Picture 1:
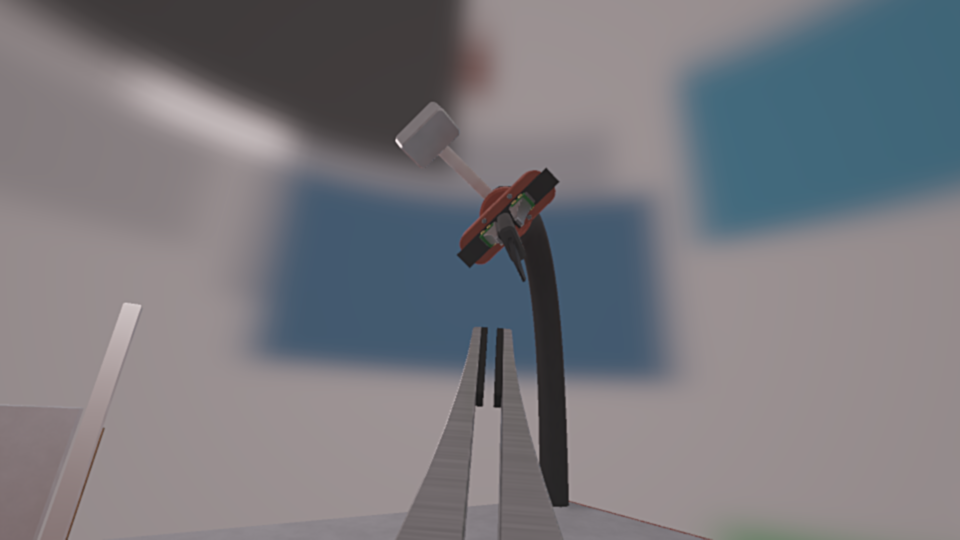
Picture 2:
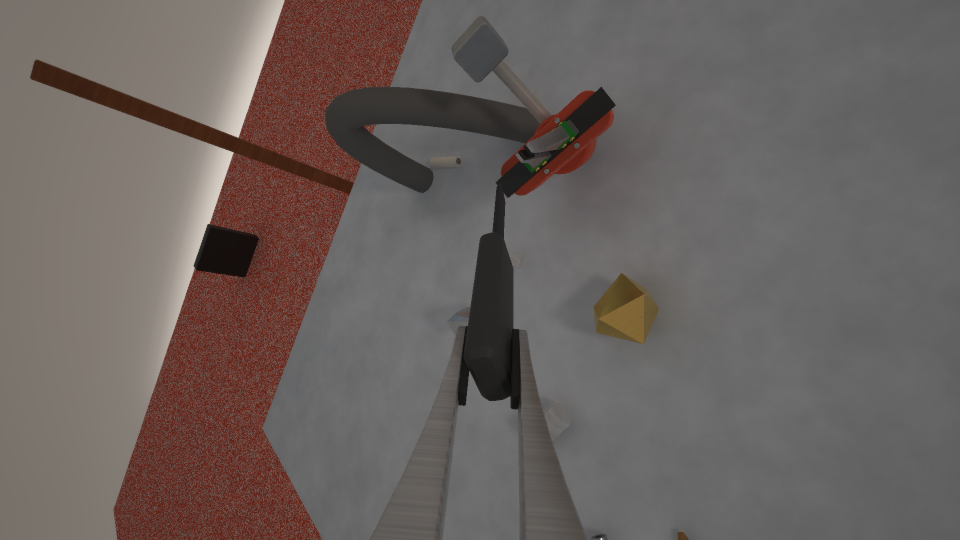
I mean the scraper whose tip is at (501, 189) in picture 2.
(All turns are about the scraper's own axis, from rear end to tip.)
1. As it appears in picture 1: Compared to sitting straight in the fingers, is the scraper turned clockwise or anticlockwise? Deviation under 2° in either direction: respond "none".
clockwise
